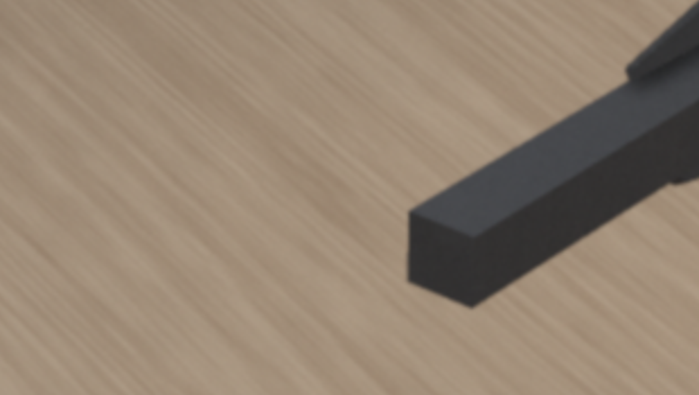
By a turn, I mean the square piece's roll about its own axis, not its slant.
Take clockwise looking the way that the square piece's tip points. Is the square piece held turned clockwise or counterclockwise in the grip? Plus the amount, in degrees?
32° counterclockwise
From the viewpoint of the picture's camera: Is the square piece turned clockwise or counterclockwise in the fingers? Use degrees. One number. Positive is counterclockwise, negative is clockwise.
-32
